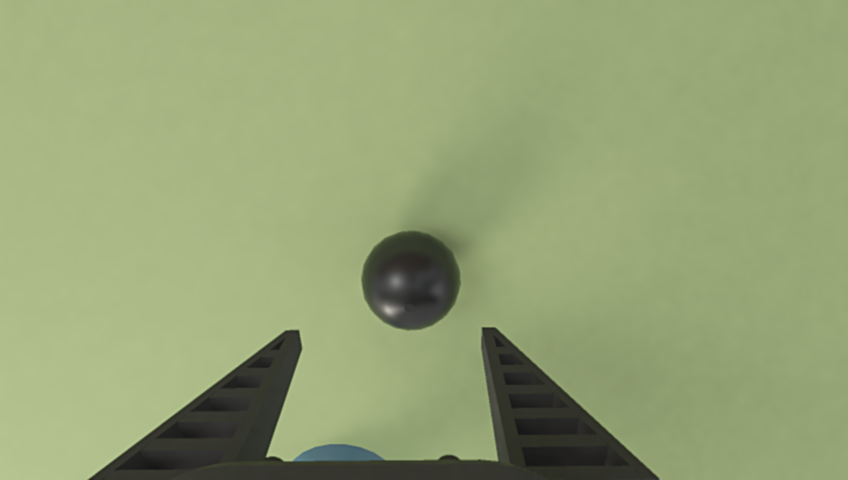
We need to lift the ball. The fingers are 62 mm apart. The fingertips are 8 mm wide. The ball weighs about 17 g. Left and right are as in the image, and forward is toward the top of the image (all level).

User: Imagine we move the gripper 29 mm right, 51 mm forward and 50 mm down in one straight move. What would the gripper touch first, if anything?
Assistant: The table

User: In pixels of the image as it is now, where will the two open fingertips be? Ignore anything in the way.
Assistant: (389, 155) and (547, 152)
